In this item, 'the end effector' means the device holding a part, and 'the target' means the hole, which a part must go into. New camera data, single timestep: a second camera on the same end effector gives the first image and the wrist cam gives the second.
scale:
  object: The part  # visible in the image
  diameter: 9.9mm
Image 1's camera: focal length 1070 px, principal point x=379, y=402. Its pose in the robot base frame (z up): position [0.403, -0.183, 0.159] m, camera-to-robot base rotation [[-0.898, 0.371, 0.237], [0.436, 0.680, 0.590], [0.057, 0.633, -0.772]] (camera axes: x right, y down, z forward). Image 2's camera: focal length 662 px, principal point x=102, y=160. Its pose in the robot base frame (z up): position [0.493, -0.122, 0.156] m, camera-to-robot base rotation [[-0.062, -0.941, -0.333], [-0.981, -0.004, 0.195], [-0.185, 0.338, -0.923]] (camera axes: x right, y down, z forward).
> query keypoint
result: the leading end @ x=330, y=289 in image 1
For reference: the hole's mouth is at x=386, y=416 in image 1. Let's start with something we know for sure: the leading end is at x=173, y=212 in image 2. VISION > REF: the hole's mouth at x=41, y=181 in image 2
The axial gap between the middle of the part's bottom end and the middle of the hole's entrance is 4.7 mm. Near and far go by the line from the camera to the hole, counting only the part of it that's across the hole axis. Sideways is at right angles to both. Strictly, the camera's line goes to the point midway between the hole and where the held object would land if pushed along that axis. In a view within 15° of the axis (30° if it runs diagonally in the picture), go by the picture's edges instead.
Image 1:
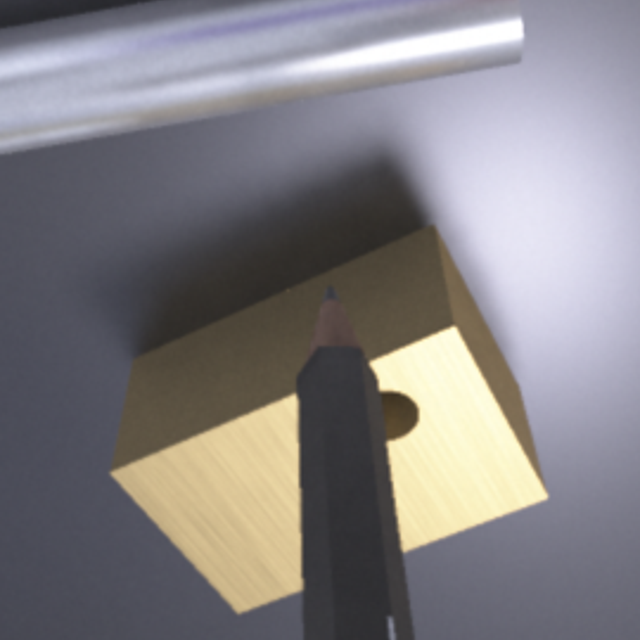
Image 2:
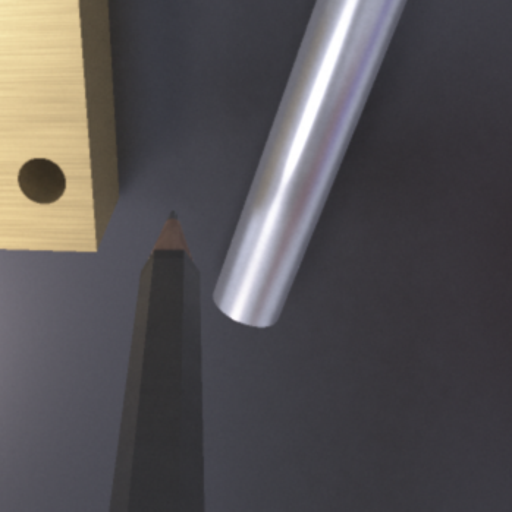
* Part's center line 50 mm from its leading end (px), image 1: x=350, y=533
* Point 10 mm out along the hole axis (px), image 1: x=390, y=459
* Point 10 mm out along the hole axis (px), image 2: x=28, y=199
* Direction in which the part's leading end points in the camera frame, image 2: [0.12, -0.39, 0.91]
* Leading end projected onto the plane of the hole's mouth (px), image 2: x=175, y=203
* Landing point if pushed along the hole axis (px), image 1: x=329, y=270

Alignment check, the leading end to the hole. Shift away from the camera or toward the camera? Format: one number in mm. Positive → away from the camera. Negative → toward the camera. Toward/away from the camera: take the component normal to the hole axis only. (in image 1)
28

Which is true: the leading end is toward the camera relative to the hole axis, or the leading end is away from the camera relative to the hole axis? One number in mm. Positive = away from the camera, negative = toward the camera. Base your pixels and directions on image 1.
-28

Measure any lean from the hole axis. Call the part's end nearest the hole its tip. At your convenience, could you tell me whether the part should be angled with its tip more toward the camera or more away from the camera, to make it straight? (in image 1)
Toward

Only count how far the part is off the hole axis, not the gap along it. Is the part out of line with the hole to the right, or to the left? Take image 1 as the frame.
left

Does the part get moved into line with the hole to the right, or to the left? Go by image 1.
right
